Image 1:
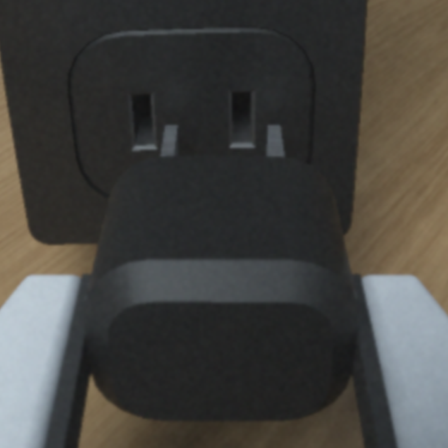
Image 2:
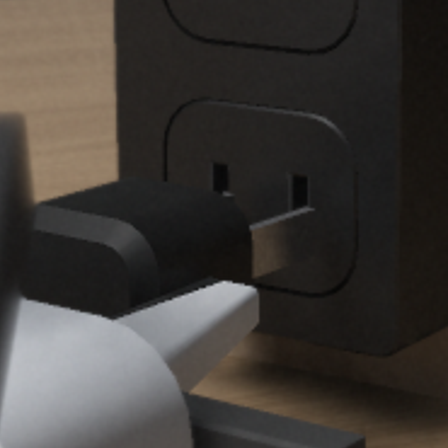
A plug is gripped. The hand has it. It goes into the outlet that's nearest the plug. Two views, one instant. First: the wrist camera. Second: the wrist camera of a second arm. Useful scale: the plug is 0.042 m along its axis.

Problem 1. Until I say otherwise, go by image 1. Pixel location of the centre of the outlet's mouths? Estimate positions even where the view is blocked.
[192, 120]

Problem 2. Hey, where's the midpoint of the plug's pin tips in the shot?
[222, 146]

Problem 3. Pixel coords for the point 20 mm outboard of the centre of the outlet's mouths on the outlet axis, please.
[186, 200]

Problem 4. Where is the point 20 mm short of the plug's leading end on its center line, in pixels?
[222, 229]

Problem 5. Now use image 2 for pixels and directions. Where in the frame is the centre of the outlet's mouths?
[258, 197]

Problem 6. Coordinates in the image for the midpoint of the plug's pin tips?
[270, 223]

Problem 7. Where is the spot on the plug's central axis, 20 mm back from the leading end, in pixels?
[178, 254]

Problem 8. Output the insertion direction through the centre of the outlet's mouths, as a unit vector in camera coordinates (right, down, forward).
[0.54, -0.20, 0.82]

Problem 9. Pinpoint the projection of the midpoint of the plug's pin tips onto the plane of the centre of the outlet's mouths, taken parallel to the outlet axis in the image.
[282, 219]

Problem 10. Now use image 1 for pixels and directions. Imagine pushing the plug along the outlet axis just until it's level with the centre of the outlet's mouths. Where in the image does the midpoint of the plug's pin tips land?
[222, 136]

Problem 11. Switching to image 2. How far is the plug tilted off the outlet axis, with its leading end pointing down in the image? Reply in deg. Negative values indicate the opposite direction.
1

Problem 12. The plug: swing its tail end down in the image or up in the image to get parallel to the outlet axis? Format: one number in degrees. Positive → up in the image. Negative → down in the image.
-1

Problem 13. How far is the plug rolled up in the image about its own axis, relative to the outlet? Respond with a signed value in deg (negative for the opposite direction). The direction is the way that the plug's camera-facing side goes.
-1

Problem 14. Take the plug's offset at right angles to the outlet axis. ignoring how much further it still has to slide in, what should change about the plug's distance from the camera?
make it farther

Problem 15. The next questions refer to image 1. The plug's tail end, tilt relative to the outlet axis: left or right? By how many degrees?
0°
